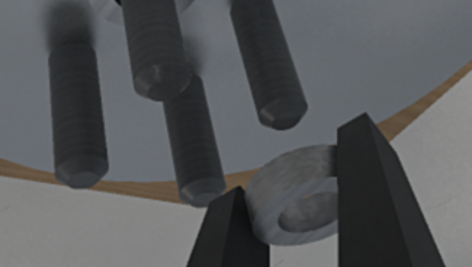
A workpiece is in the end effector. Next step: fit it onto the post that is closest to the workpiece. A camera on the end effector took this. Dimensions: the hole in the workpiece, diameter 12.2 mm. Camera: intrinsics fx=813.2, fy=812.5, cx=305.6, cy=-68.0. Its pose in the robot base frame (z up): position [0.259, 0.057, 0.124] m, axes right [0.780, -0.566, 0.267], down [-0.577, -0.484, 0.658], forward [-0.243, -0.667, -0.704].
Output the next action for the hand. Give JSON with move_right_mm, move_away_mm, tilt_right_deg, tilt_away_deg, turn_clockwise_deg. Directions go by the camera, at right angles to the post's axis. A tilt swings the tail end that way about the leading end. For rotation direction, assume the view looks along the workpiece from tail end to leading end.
{"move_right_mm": 0.1, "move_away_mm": 0.7, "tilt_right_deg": 0, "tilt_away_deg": 0, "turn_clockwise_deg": 0}
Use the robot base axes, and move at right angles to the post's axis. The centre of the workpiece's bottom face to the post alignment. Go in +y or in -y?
-y
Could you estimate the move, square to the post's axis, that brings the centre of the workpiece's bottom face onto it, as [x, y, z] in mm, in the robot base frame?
[-0.2, -0.7, 0.0]
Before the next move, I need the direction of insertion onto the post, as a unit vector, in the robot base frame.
[0.00, 0.00, -1.00]
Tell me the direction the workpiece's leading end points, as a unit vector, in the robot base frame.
[0.00, 0.00, -1.00]
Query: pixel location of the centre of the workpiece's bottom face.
(303,179)
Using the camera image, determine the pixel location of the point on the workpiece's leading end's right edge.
(360,160)
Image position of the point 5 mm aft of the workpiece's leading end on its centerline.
(311,205)
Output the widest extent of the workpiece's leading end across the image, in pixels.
121
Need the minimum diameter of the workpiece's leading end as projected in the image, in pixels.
61
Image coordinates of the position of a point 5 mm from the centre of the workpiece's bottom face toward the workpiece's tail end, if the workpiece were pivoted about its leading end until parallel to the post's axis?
(311,205)
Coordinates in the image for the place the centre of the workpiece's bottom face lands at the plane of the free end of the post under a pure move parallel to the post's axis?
(285,119)
